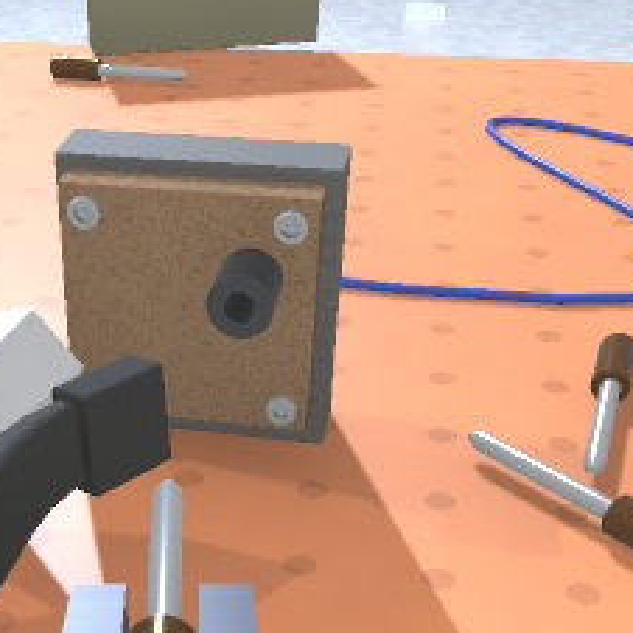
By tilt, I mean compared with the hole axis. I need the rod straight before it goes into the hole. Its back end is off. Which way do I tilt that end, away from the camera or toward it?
Away from the camera.
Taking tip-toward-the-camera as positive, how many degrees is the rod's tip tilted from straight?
-6.7 degrees
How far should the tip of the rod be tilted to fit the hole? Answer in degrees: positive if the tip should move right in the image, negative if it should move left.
+10.3°
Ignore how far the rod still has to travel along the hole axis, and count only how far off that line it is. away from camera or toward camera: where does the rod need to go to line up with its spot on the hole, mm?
away from camera, 2 mm
